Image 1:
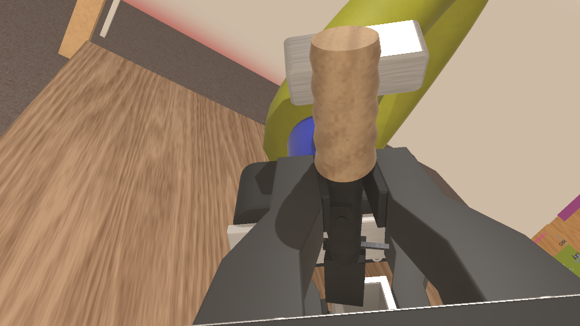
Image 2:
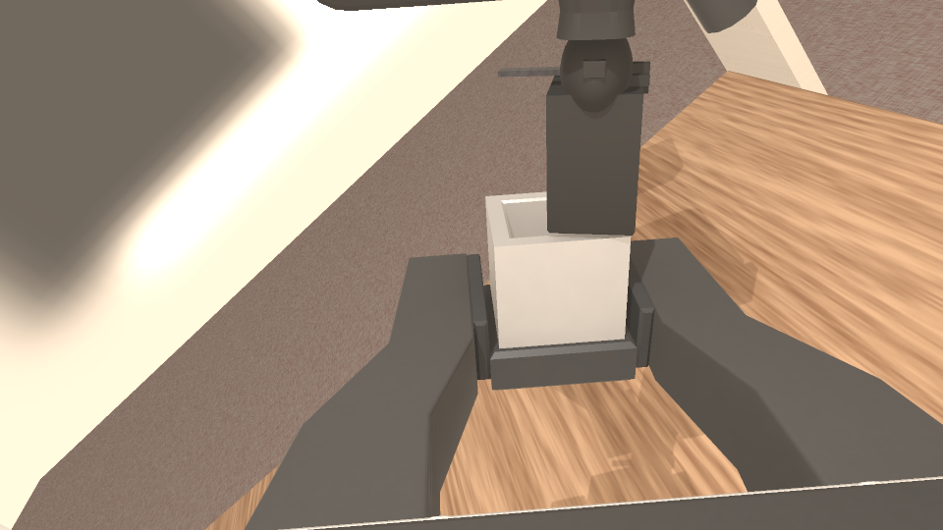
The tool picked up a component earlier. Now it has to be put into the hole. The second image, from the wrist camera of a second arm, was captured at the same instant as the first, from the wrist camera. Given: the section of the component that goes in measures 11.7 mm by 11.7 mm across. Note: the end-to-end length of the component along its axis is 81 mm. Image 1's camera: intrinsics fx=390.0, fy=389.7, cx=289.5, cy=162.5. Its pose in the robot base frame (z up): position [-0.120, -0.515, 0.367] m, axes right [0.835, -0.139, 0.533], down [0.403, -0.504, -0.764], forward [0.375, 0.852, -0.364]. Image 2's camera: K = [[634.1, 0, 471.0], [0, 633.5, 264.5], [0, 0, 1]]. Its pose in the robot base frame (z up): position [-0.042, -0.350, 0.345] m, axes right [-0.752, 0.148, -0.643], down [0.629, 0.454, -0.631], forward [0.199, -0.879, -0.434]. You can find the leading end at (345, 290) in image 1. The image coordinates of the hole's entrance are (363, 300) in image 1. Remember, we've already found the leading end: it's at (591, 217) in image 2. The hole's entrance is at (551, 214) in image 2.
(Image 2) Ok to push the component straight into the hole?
No. Turn the component 14 degrees counterclockwise, as seen from its rear end. Move the component 5.8 mm left and 2.8 mm away from the camera. Then push it straight in.
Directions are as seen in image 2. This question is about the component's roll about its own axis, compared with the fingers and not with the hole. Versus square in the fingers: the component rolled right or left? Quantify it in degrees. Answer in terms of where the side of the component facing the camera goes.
Left, 14 degrees
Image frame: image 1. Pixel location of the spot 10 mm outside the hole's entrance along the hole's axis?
(364, 278)
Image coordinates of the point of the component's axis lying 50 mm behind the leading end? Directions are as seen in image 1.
(345, 158)
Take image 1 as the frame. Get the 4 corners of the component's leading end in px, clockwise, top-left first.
(330, 275), (363, 279), (362, 306), (326, 302)
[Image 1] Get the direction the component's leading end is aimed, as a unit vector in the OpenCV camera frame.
[0.08, 0.85, 0.52]
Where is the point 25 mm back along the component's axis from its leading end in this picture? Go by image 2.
(597, 34)
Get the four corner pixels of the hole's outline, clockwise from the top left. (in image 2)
(503, 201), (587, 195), (606, 229), (511, 237)
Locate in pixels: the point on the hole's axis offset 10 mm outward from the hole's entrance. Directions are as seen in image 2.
(551, 149)
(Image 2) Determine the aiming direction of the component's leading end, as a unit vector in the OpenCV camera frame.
[0.06, 0.88, 0.47]
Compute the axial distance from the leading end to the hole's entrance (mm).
0.8 mm
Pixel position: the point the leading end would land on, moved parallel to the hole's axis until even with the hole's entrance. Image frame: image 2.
(591, 222)
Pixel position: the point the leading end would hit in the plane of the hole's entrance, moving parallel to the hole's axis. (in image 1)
(345, 292)
